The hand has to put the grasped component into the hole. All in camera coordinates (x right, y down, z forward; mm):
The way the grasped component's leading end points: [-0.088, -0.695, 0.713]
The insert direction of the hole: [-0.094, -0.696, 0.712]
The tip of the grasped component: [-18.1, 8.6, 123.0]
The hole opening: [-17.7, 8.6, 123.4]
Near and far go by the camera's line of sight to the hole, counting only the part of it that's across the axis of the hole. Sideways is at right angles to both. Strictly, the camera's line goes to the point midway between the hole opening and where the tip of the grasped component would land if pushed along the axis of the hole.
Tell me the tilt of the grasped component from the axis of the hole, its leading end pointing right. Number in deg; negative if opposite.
0.4
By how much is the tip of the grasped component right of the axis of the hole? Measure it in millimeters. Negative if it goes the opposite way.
-0.4
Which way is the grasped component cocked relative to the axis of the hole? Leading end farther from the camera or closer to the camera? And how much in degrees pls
0.0°
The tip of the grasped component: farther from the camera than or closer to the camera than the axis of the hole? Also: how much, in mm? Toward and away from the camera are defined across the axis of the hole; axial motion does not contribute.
0.2 mm closer
